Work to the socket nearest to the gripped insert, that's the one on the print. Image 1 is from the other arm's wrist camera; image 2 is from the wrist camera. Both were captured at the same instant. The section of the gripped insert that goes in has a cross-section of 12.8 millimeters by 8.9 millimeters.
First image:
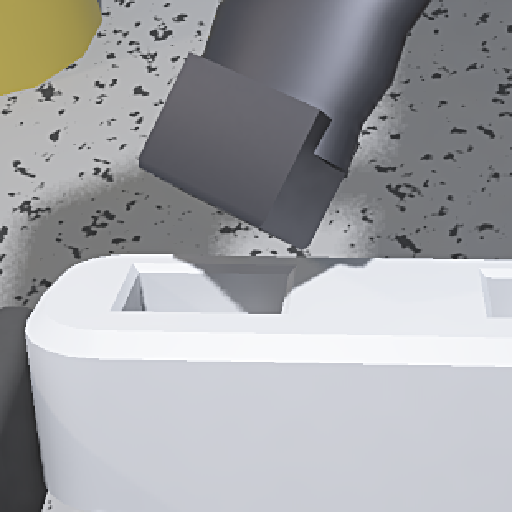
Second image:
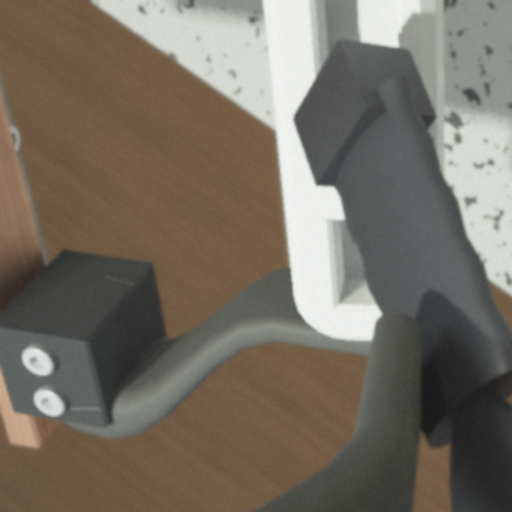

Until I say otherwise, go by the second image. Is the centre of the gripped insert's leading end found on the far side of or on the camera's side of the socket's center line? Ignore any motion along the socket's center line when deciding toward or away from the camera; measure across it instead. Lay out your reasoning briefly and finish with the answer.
The second image: tip at (348, 81), socket at (357, 43)
The first image: tip at (221, 209), socket at (206, 287)
Let g be the gap along the axis, d the offset away from the second image's camera, and s the offset to the right in the second image
s ≈ 0.3 mm
In the second image it looks 4.2 mm out along the axis: 0.4 g + 0.92 d = 4.2
In the first image it looks 6.2 mm out along the axis: 0.92 g - 0.17 d + 0.34 s = 6.2
Solving: g = 6.9 mm, d = 1.6 mm
=> Far side
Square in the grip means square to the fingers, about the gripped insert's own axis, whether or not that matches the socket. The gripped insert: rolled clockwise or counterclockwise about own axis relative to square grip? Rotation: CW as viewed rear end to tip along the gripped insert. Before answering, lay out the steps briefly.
Across its tip, its midline runs from (315, 77) to (380, 85)
Square in the fingers, that would run from (312, 91) to (384, 71)
So it's rolled about 33° clockwise
=> Clockwise
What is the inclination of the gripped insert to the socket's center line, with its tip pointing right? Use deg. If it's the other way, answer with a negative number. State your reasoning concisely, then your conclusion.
Tip at (348, 81)
50 mm back along its center line: (501, 481)
If it were straight, that would be at (270, 348)
The difference has a component of 278.5 px right
At about 11.47 px/mm, that's 278.5 / 11.47 = 24.3 mm
Its rear end leans asin(24.3 / 50) = 29° that way, so its tip points left
=> -29
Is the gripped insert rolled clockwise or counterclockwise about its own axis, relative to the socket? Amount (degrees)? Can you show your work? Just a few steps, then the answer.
Across its tip, its midline runs from (315, 77) to (380, 85)
Matched to the socket, that would run from (311, 89) to (384, 73)
So it's rolled about 27° clockwise
=> Clockwise, 27°
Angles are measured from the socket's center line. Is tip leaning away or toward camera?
toward
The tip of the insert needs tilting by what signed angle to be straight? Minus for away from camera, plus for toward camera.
-20°
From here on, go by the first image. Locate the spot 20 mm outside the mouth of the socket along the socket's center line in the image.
(194, 46)
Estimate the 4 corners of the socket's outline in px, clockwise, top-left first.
(138, 265), (288, 267), (280, 310), (118, 308)
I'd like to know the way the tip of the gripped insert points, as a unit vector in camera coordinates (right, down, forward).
[-0.45, 0.89, 0.08]
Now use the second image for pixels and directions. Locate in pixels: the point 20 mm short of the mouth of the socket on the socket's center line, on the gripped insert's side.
(334, 120)
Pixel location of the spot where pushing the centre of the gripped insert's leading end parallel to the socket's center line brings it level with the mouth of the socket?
(355, 56)
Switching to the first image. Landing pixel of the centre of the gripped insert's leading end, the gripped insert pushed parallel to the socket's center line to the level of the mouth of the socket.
(225, 288)
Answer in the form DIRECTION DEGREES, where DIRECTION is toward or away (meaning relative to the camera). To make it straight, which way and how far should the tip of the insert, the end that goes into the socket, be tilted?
away 20
